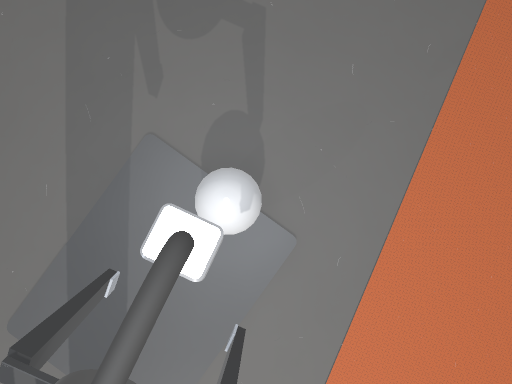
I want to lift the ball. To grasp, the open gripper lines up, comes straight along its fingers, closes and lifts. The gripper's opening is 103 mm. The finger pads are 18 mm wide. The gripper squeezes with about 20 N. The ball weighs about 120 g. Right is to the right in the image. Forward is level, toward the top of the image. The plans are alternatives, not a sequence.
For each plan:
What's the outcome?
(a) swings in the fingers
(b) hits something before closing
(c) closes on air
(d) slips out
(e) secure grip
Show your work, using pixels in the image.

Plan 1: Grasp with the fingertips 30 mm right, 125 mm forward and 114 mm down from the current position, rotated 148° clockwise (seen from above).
Open fingertips: (174, 174) and (268, 160)
Their height above the table: 38 mm
Way in: clear.
The fingers overlap it by 10 mm from their tips.
They meet a corner or a slope.
That's too steep for friction to hold.
Answer: d

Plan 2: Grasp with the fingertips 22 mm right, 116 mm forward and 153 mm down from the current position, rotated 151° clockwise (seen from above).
Open fingertips: (172, 181) and (261, 173)
Their height above the table: -1 mm
Way in: a finger hits the table at (261, 165).
Answer: b

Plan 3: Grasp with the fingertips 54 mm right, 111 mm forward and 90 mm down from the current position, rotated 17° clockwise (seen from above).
Open fingertips: (205, 145) and (281, 210)
Their height above the table: 62 mm
Way in: clear.
The fingers overlap it by 9 mm from their tips.
They meet a corner or a slope.
That's too steep for friction to hold.
Answer: d

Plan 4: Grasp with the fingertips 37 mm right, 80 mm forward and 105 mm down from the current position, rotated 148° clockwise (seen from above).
Open fingertips: (179, 215) and (275, 201)
Their height above the table: 46 mm
Way in: clear.
The fingers overlap it by 28 mm from their tips.
Width at the pads: 69 mm
Once gripped, the pads press on it about 10° from head-on.
Weight: about 120 g
Center of mass: (228, 201)
The pads can hold that.
Answer: e

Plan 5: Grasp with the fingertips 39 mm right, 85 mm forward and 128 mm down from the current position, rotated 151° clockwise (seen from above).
Open fingertips: (184, 207) and (277, 200)
Their height above the table: 24 mm
Way in: clear.
The fingers overlap it by 48 mm from their tips.
Width at the pads: 71 mm
Once gripped, the pads press on it head-on.
Weight: about 120 g
Center of mass: (228, 201)
The pads can hold that.
Answer: e
